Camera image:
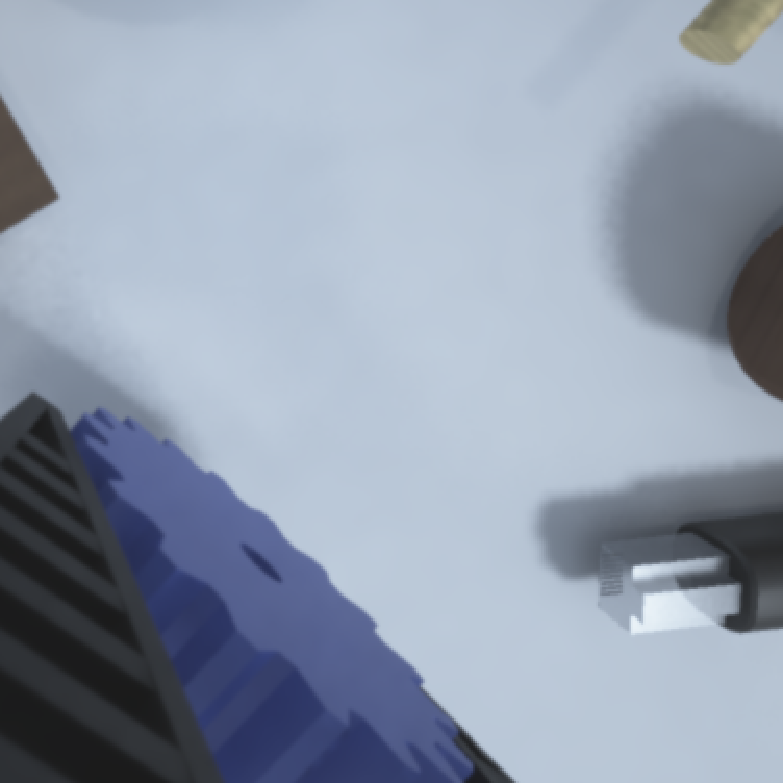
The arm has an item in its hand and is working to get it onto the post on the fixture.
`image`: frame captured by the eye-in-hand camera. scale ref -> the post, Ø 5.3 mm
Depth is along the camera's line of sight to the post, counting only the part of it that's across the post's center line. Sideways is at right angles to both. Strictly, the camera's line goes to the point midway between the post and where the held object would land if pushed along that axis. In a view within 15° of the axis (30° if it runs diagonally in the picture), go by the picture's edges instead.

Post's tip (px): [708, 47]
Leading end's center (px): [261, 562]
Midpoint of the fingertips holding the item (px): [204, 535]
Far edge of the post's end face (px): [699, 58]
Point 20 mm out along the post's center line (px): [560, 210]
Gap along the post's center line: 68.3 mm
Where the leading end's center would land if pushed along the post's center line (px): [711, 71]
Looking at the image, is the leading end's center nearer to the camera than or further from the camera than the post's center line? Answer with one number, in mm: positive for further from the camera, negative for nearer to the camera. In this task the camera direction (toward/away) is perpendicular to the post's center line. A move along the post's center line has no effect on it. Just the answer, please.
3.9
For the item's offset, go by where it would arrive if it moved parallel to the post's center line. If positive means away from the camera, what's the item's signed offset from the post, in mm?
+3.9 mm
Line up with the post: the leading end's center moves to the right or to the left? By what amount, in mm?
Left, 1.6 mm
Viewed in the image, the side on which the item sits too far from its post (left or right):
Right
